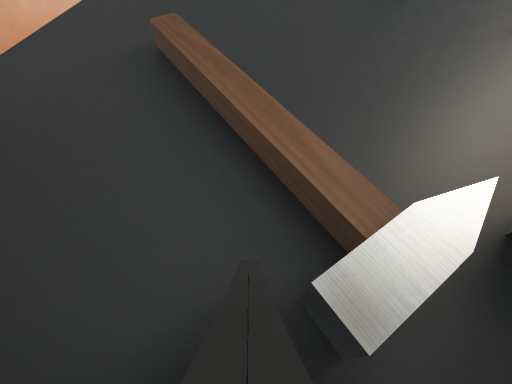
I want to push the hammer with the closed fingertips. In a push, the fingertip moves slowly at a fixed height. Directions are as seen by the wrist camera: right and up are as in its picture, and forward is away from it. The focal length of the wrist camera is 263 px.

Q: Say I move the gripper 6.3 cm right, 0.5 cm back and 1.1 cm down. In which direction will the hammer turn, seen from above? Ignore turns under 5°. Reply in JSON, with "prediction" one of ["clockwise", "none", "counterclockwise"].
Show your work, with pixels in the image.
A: The push goes from [248, 275] to [416, 308].
In the image, it goes mostly right.
The center of mass is at [369, 230]. Projected to the push's height, it's at [366, 233].
The push's line passes below the center of mass.
Pushing right, below the center of mass, turns it counterclockwise.
Answer: {"prediction": "counterclockwise"}

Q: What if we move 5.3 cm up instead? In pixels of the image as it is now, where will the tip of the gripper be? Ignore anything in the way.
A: [248, 142]
